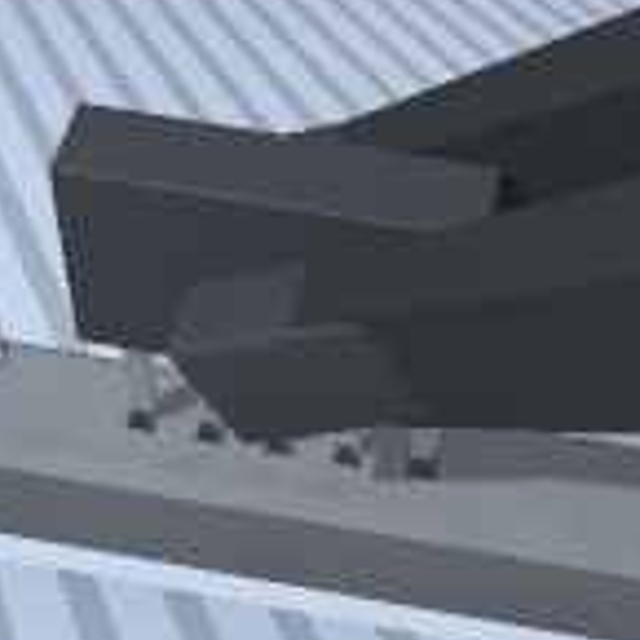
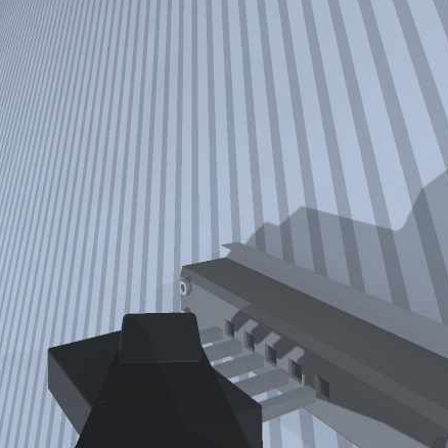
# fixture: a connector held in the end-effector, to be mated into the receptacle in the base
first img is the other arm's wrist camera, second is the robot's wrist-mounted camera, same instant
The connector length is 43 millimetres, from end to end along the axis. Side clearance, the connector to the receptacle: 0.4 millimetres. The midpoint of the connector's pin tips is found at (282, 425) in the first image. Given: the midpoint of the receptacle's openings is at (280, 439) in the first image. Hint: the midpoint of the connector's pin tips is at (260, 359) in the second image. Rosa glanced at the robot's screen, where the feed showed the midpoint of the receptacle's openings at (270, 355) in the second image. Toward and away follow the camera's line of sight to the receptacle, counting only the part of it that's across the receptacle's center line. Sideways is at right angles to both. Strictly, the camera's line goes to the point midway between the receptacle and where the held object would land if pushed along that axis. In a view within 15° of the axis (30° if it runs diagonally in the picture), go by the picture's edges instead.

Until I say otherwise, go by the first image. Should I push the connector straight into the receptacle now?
Yes. It's lined up and straight, so guide it straight in.
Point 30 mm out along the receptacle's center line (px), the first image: (276, 273)
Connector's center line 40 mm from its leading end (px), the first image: (277, 186)
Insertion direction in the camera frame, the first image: [-0.05, 0.69, 0.72]
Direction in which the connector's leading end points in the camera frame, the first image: [-0.05, 0.69, 0.72]
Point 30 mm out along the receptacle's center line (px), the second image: (154, 392)
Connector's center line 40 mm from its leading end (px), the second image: (94, 412)
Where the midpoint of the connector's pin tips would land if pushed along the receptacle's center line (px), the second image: (271, 356)
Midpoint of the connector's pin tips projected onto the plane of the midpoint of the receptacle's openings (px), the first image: (282, 440)
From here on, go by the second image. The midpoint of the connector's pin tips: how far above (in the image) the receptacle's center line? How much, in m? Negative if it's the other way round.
-0.0002
